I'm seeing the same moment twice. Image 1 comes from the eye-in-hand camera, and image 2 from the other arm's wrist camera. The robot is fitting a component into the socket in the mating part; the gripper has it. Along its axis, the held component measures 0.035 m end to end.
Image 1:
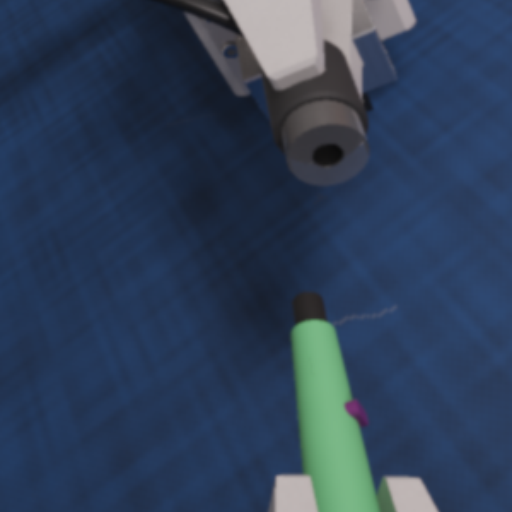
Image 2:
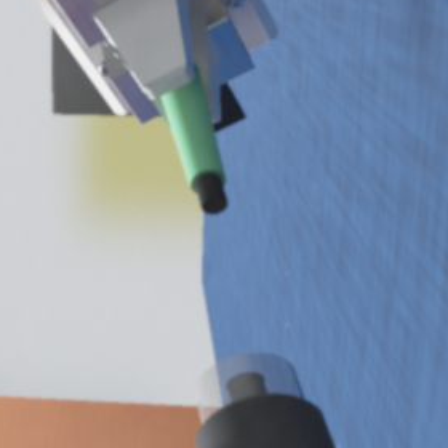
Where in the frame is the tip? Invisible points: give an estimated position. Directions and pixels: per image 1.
[307, 300]

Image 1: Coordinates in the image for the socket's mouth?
[328, 155]

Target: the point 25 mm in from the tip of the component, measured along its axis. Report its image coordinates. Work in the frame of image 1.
[339, 489]

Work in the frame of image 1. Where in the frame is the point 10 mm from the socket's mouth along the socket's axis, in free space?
[340, 199]

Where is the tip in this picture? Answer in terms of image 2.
[214, 205]

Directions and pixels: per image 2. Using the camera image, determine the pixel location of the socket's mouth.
[245, 383]

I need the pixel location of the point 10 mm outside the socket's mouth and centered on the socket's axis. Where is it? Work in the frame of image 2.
[227, 320]

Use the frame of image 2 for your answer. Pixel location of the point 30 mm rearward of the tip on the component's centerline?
[182, 90]

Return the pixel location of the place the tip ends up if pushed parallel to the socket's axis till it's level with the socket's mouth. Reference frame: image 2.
[259, 344]

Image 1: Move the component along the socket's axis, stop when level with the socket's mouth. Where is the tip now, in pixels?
[282, 176]

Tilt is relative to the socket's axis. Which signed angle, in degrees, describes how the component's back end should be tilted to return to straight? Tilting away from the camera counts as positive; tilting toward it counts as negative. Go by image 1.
-2°

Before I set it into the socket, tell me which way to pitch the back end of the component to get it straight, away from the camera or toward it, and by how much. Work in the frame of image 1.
Toward the camera by 2°

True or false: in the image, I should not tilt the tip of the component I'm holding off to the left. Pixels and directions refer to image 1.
False

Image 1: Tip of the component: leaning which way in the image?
Right

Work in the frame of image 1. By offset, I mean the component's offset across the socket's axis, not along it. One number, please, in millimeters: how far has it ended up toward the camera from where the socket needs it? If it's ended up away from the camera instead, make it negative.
-2.7 mm

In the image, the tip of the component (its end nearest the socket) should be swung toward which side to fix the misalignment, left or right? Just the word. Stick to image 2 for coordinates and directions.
right

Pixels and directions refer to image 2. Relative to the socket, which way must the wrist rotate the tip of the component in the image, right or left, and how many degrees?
Right, 2 degrees
